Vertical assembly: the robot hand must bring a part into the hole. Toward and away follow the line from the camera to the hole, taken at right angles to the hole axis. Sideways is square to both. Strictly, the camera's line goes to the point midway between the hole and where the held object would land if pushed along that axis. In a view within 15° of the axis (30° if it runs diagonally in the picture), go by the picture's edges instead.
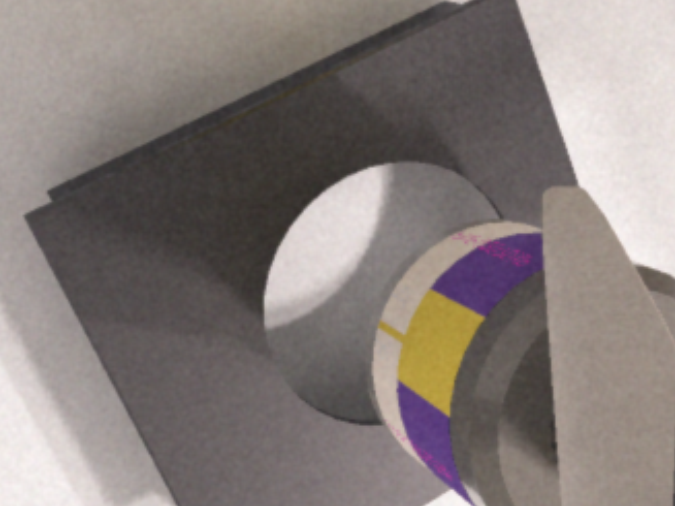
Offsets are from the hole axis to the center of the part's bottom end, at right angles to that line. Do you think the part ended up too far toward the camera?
No

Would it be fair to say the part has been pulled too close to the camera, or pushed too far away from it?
pushed

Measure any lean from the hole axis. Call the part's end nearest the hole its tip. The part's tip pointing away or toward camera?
away

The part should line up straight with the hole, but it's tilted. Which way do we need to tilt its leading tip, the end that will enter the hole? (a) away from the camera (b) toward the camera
b

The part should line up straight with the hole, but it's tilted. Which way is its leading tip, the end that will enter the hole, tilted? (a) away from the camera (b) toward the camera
a

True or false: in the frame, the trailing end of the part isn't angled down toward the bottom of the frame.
True

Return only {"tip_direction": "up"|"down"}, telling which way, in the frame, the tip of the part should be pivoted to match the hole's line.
{"tip_direction": "up"}
